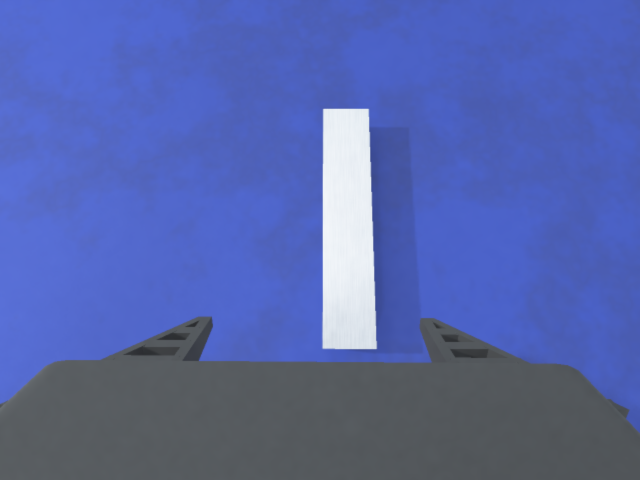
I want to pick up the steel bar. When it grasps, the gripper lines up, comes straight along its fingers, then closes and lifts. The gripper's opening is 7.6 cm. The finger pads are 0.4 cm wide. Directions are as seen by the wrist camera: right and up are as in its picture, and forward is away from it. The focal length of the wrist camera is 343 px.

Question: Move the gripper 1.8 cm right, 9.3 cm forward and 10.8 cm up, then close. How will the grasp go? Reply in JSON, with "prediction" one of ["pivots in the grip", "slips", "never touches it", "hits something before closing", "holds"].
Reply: {"prediction": "never touches it"}
